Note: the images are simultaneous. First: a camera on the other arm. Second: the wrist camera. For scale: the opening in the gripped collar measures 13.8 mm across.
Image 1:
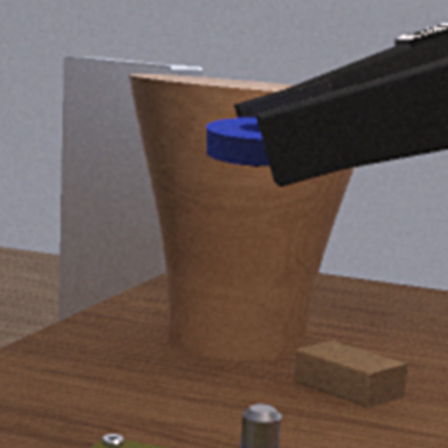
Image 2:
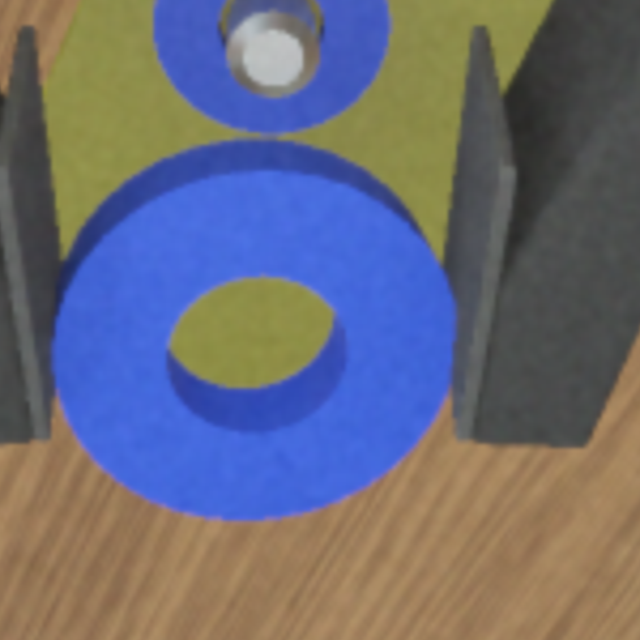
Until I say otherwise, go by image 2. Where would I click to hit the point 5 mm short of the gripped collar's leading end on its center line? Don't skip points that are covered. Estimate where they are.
(254, 344)
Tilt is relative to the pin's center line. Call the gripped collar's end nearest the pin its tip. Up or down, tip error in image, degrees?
Up 4°
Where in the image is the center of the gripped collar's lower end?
(248, 314)
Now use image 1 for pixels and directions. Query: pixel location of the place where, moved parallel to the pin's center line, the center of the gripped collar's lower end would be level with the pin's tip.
(245, 404)
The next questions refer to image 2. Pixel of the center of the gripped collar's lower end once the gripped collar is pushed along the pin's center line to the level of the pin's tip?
(247, 92)
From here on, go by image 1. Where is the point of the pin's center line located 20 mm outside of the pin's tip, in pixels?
(268, 340)
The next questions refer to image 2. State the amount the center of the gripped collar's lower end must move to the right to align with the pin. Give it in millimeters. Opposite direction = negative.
3.0
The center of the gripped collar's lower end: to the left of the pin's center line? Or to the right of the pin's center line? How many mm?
3.0 mm left
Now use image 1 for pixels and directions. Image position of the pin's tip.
(262, 408)
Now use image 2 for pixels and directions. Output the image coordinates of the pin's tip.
(273, 58)
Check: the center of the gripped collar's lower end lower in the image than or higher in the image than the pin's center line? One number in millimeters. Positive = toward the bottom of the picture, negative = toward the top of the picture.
4.4
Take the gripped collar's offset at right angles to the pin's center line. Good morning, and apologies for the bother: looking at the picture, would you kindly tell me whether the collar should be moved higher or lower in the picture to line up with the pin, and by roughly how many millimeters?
Higher, by 4.4 mm
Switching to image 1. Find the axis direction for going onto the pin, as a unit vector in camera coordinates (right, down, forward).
[-0.09, 0.96, 0.28]
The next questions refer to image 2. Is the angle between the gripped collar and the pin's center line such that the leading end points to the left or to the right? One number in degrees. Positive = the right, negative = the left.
-6
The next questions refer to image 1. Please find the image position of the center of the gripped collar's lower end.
(264, 154)
